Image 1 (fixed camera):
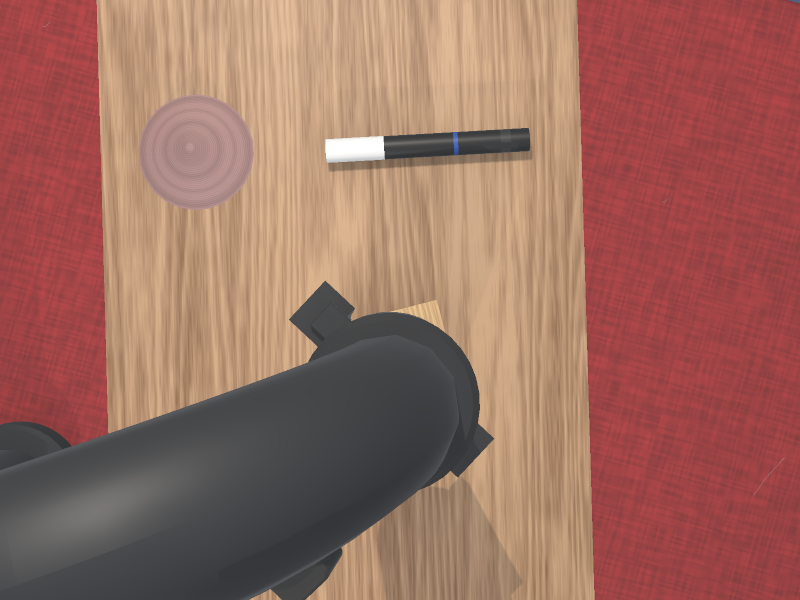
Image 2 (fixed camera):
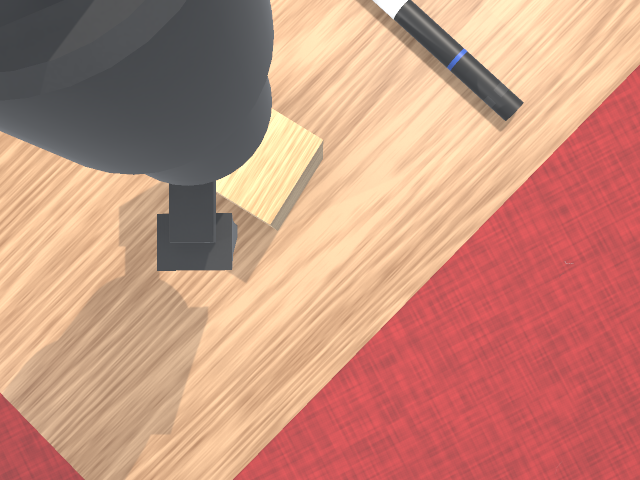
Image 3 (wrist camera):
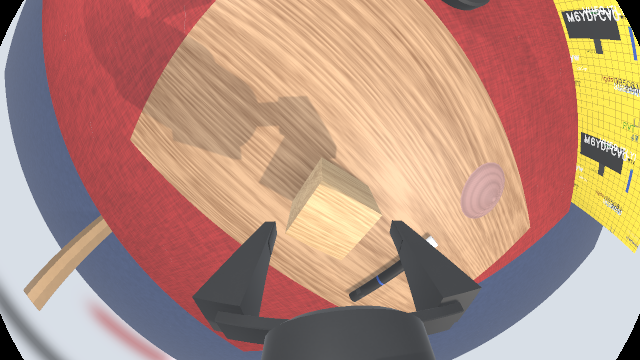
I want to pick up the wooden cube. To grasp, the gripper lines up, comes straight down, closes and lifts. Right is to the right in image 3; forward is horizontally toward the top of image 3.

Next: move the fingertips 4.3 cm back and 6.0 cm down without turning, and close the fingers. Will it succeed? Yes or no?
No

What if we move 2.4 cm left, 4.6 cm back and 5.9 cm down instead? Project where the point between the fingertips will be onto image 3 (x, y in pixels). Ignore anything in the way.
(306, 231)

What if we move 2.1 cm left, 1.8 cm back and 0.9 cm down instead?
(305, 240)

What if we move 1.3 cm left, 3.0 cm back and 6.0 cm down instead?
(316, 217)

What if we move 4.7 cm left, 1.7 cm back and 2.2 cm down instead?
(275, 228)
